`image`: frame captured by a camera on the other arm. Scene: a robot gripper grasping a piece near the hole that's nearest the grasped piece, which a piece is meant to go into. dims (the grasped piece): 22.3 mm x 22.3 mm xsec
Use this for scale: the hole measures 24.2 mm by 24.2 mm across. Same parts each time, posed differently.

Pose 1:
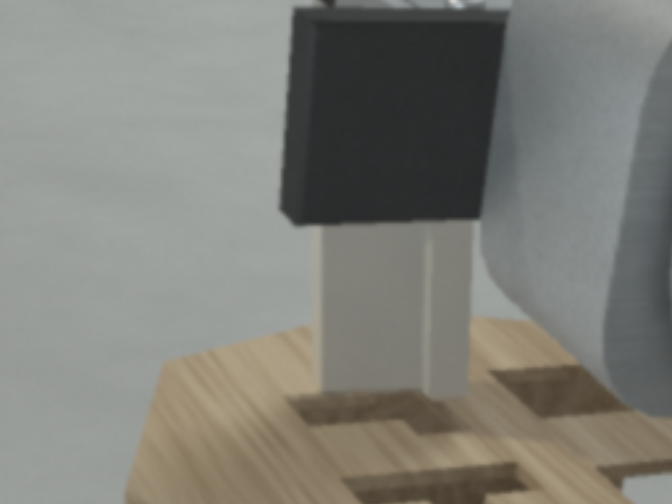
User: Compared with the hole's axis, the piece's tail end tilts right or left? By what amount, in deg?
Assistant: 4° left
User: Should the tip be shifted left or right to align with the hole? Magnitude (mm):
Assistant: 2.4 mm left
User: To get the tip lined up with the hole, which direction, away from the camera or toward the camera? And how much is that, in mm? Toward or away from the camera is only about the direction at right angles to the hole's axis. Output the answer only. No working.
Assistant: 1.8 mm toward
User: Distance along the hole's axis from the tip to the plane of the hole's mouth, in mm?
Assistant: 2.5 mm

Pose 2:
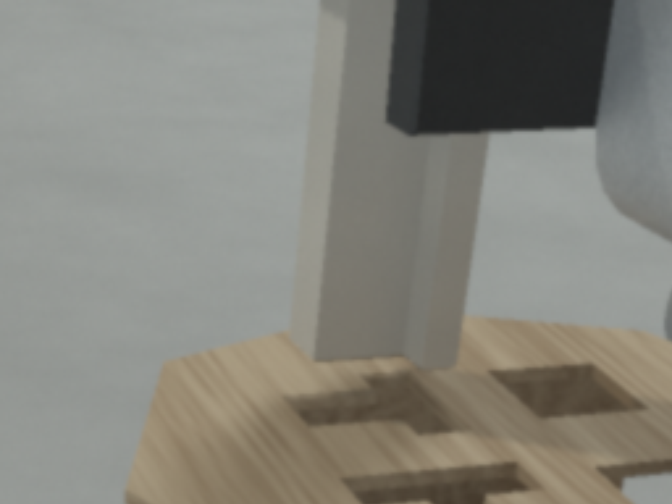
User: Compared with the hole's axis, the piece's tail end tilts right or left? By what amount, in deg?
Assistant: 2° right
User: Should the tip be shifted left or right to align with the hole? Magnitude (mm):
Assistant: 1.7 mm right
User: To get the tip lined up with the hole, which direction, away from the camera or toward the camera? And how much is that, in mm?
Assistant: 5.5 mm toward
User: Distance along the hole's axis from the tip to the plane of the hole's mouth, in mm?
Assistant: 7.2 mm

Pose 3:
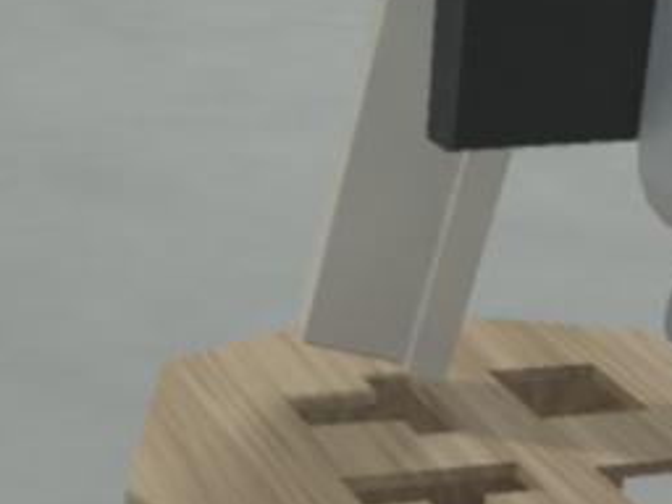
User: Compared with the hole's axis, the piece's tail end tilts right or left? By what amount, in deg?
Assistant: 10° right
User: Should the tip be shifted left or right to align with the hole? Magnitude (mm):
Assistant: 1.3 mm right
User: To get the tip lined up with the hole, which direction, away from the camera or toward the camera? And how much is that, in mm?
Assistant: 2.7 mm toward
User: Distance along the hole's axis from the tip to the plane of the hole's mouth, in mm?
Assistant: 8.4 mm

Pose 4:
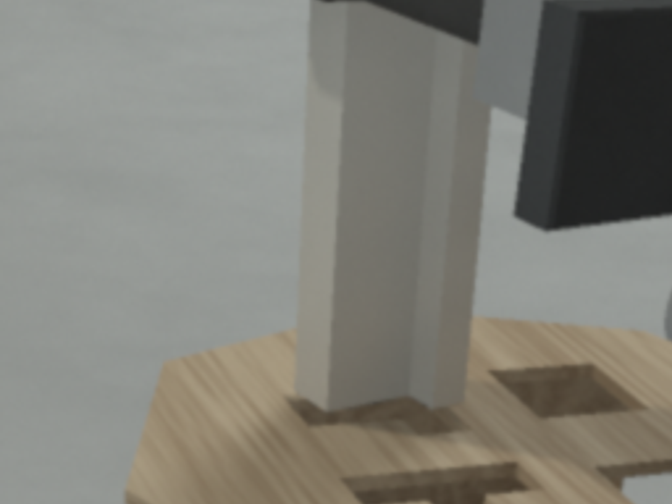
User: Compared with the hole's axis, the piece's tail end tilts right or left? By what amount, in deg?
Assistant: 1° left
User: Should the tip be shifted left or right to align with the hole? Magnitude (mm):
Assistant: 0.4 mm right
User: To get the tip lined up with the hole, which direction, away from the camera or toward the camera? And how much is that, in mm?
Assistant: 2.2 mm toward
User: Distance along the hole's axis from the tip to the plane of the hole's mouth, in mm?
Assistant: 1.0 mm

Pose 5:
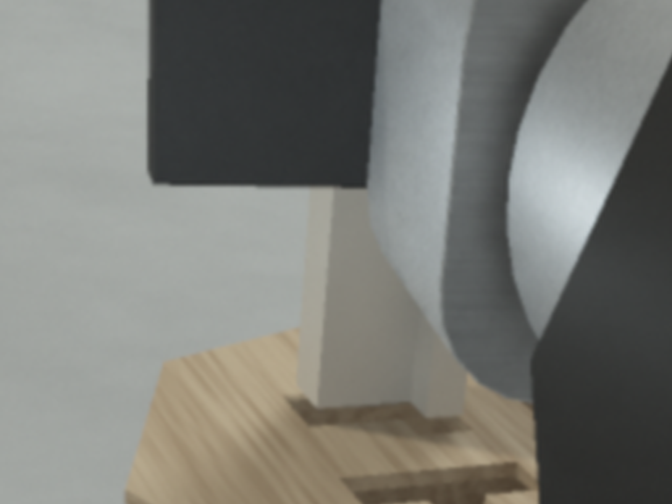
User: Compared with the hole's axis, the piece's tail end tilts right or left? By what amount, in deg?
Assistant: 0°
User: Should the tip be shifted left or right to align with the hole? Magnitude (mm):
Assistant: 0.2 mm left
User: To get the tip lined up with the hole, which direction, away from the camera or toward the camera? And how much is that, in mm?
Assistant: 0.5 mm away
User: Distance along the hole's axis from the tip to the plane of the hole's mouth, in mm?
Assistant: 1.7 mm

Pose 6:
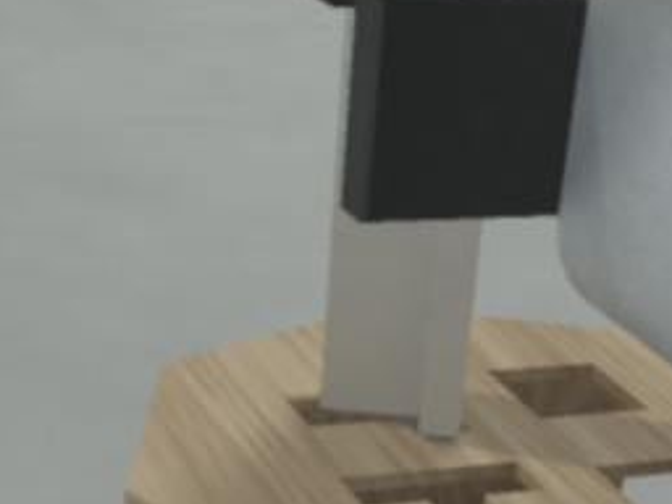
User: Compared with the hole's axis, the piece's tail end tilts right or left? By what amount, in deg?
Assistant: 0°
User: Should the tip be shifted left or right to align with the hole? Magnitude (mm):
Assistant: 3.5 mm left
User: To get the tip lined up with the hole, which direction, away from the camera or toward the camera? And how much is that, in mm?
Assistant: 0.5 mm away
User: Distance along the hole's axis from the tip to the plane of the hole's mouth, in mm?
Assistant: 0.2 mm

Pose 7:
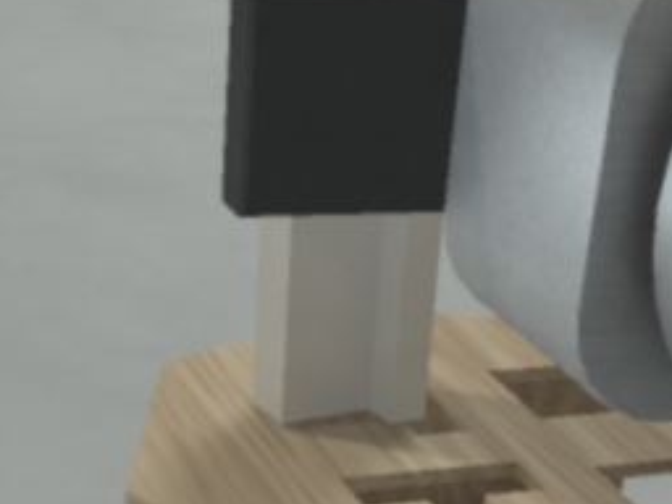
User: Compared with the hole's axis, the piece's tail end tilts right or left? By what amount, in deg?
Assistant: 1° left
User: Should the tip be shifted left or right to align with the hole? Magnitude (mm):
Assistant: 6.6 mm right
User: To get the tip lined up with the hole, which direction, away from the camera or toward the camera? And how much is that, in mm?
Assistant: 2.8 mm away
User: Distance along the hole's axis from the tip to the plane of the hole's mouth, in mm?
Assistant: 0.3 mm
